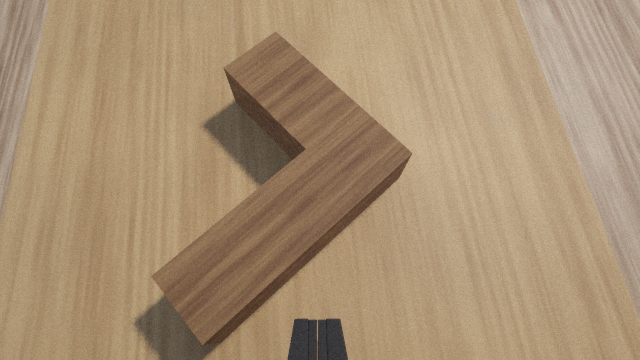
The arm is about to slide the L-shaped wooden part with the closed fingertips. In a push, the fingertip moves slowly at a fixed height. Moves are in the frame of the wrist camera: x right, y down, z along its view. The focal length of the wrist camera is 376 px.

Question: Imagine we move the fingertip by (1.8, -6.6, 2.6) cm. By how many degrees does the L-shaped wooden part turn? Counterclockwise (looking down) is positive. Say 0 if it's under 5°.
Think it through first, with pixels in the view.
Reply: The push goes from (317, 347) to (364, 146).
In the view, it goes mostly up.
The center of mass is at (292, 176). Projected to the push's height, it's at (291, 172).
The push's line passes right of the center of mass.
Pushing up, right of the center of mass, turns it counterclockwise.
Answer: 16
